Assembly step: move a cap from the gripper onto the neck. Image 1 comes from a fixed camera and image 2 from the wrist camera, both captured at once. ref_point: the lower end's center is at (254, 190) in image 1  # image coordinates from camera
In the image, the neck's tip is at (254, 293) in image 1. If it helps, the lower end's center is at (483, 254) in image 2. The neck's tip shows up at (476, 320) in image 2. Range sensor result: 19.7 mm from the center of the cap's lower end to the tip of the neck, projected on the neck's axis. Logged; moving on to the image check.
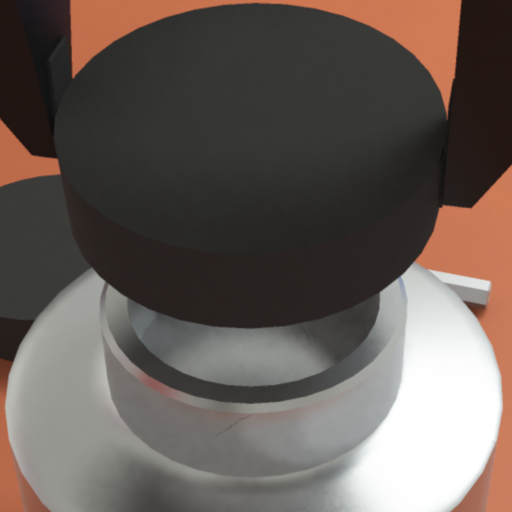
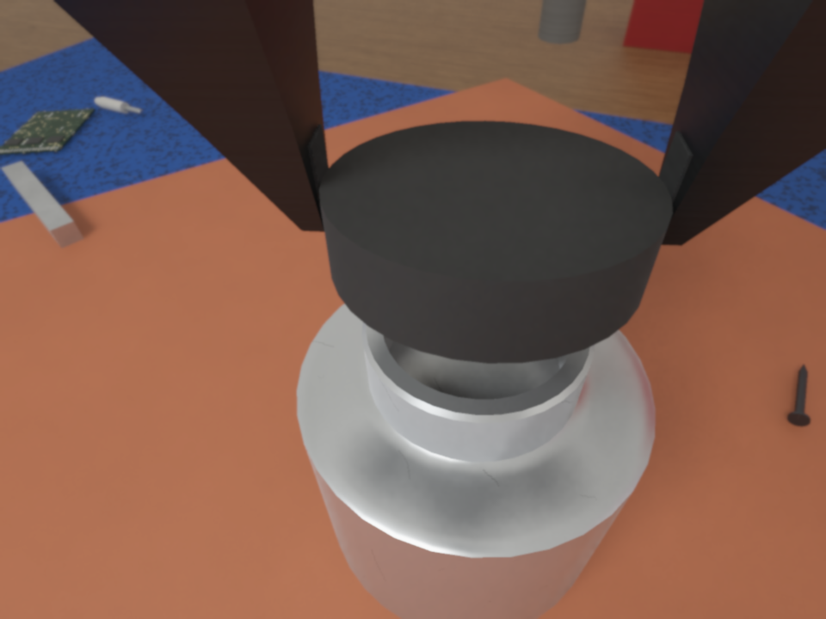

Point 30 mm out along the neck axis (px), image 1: (250, 142)
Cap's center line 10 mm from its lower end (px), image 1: (252, 140)
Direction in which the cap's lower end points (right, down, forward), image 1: [0.00, 0.71, 0.70]
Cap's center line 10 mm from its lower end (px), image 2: (487, 206)
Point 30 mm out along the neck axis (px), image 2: (487, 201)
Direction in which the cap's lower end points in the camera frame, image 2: [0.02, 0.77, 0.64]
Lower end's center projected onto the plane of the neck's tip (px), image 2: (476, 327)
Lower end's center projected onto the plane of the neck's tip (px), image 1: (256, 286)

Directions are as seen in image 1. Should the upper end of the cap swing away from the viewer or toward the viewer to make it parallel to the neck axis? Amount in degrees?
Away, 4.9°

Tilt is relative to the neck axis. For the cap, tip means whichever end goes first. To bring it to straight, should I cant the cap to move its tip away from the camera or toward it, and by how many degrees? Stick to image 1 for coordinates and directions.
Tip toward the camera, 4.9°

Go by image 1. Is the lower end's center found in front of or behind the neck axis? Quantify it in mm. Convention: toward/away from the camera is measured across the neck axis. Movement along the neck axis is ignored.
Behind, 1.8 mm

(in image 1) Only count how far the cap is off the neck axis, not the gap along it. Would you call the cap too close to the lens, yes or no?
No

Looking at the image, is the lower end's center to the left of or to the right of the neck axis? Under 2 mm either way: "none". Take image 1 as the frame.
none

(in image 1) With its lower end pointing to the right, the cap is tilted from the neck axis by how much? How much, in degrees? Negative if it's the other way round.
1.2

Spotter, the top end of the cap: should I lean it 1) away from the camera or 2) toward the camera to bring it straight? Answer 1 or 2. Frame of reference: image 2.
2

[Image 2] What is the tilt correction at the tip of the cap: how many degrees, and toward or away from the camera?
5.1° away from the camera
